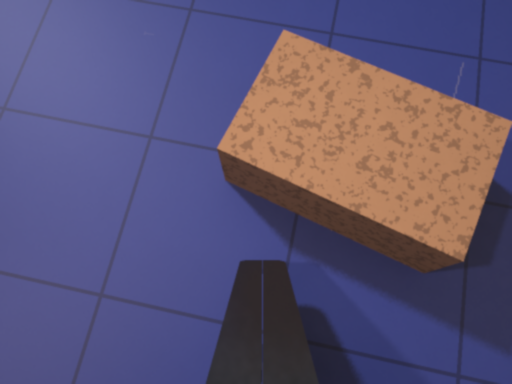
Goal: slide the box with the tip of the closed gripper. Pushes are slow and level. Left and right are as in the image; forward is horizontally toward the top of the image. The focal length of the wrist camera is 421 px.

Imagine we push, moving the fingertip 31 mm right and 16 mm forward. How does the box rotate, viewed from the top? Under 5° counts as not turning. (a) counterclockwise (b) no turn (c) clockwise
a
